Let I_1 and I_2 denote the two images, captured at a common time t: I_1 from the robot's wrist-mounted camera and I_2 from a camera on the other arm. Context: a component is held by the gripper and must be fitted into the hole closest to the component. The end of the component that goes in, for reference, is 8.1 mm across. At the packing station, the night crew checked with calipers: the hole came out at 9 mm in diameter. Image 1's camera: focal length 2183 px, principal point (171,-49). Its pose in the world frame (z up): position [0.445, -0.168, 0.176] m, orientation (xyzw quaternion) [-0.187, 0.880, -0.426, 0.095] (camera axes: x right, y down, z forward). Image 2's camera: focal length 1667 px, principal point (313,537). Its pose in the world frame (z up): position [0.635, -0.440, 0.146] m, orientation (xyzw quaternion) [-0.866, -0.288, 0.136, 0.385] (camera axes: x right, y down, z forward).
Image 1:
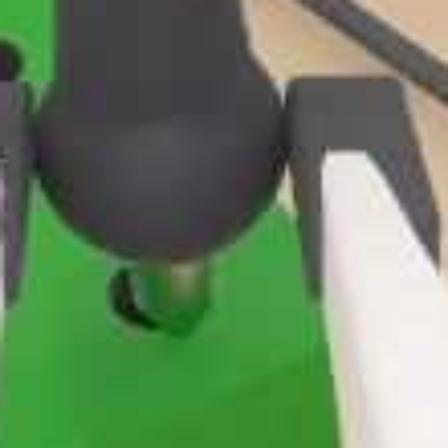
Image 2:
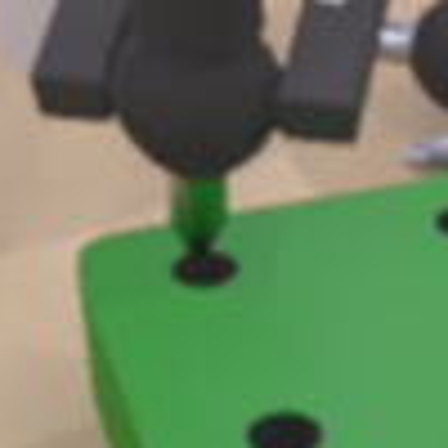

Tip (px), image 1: (180,323)
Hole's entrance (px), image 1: (157,292)
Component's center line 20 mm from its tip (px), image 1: (163,168)
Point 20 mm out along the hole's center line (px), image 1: (154,137)
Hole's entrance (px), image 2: (204,269)
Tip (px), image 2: (197,249)
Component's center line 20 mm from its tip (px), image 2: (198,116)
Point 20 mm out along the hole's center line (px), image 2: (195,134)
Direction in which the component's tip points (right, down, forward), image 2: [-0.05, 0.74, 0.67]
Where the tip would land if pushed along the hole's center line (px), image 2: (198,251)
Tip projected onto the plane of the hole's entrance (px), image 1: (180,325)
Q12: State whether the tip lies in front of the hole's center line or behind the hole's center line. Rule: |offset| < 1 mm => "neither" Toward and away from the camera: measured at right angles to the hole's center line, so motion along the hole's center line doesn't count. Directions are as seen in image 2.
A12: Behind
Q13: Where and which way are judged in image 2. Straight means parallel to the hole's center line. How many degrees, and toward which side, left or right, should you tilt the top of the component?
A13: 3.6 degrees, left
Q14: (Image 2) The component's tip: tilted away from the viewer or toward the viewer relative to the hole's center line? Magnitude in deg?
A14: 1.0 degrees away
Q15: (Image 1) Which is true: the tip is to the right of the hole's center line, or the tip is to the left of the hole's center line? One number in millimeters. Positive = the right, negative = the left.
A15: 2.1
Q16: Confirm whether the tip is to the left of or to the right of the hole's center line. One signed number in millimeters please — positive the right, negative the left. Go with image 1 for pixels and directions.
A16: 2.1
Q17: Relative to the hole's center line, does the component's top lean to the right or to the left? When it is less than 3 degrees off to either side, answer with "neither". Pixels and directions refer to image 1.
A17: Left
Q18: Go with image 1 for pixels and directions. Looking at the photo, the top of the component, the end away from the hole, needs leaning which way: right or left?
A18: right
